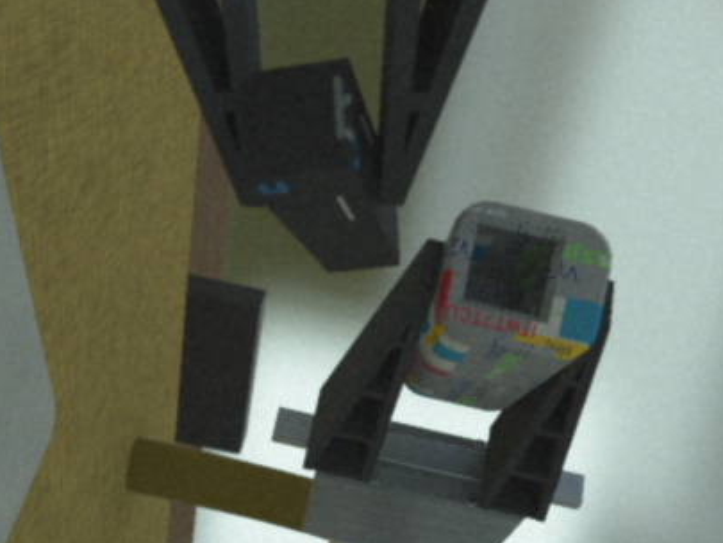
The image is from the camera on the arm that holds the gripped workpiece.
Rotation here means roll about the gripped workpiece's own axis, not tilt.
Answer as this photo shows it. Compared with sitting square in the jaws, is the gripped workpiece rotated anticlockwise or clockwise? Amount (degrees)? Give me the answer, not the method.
3° anticlockwise
